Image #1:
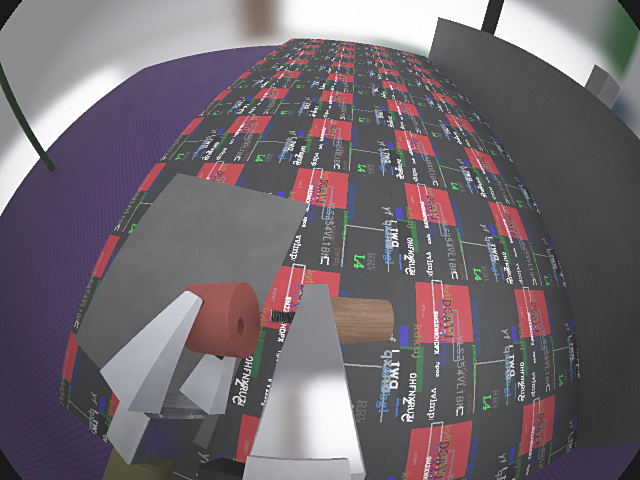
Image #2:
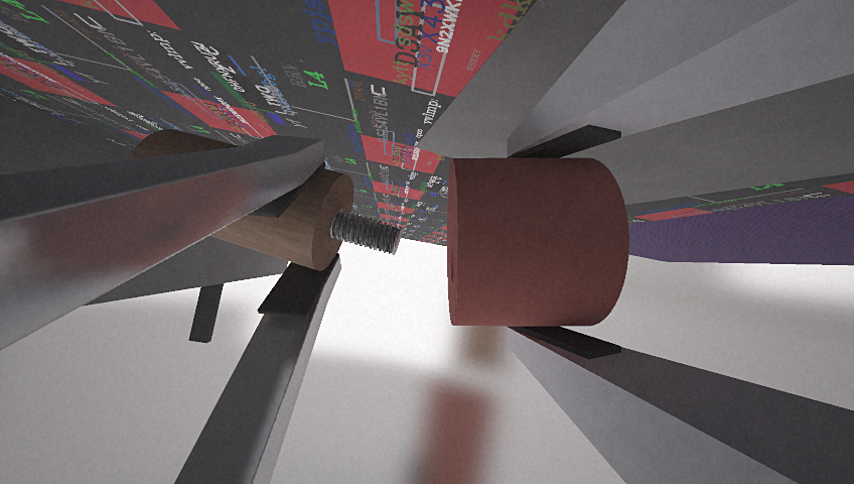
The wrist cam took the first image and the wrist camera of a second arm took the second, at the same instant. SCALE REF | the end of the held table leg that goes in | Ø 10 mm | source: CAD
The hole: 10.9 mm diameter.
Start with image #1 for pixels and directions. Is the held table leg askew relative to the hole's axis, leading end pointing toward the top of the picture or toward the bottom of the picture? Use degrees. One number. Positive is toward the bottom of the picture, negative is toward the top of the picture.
-5
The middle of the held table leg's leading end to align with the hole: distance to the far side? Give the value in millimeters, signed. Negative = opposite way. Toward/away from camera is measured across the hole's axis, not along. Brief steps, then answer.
Image #1: leading end at [270, 316], hole at [242, 327]
Image #2: leading end at [398, 241], hole at [452, 259]
Let g be the gap along the axis, d the offset away from image #1's camera, and s the offset downward in image #1
s ≈ -7.3 mm
In image #1 it looks 18.1 mm out along the axis: 0.9 g + 0.43 d + 0.01 s = 18.1
In image #2 it looks -5.7 mm across the axis (down is positive): -0.97 d - 0.24 s = -5.7
Solving: g = 16.5 mm, d = 7.7 mm
Final answer: -7.7
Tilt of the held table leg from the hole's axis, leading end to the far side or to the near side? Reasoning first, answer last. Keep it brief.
If it were straight, the held table leg would be seen about 71° from end-on
It's seen about 86° from end-on
Its rear end leans 86 - 71 = 15° to the far side, so its leading end points to the near side
Final answer: Near side
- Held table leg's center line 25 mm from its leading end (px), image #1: [310, 319]
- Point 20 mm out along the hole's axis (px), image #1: [272, 327]
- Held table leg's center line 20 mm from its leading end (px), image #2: [338, 224]
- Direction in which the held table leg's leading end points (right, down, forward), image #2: [0.96, 0.28, -0.01]
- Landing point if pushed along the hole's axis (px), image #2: [450, 241]
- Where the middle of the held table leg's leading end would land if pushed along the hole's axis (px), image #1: [247, 315]
